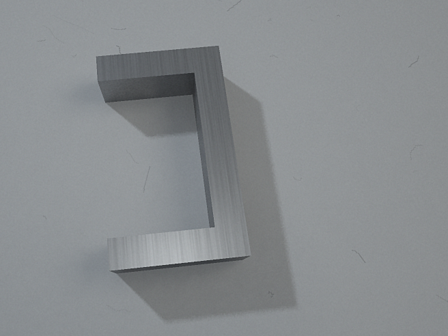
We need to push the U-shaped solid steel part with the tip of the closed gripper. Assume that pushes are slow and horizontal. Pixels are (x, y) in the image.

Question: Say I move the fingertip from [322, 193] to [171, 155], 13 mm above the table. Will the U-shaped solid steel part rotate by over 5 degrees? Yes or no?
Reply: Yes
